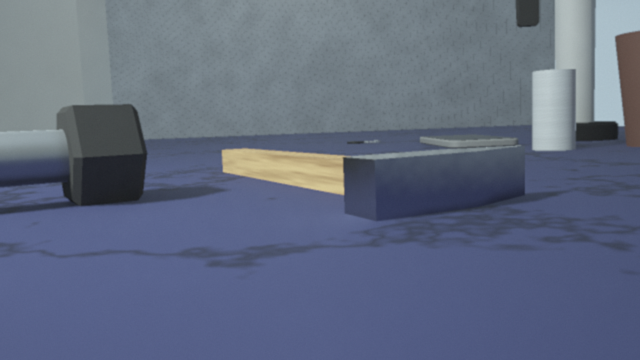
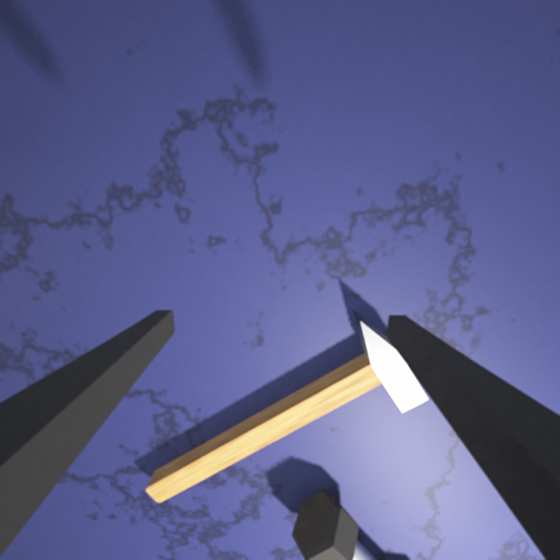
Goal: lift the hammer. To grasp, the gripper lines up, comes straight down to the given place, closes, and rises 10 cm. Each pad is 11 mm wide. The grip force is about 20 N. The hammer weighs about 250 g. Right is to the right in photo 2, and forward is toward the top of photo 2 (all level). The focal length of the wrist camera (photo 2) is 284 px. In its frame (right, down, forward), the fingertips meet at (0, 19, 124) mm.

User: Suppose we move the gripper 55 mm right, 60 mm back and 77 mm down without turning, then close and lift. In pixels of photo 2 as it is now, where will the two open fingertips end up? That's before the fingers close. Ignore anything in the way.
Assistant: (293, 353) and (417, 356)

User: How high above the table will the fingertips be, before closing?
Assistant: 6 mm

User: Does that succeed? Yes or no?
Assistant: Yes

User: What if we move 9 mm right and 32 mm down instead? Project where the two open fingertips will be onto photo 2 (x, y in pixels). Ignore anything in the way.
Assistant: (213, 296) and (383, 300)

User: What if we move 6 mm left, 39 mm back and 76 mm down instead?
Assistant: (209, 327) and (336, 330)

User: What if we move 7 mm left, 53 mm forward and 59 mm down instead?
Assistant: (189, 196) and (348, 199)

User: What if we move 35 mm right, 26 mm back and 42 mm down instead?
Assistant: (262, 331) and (416, 335)
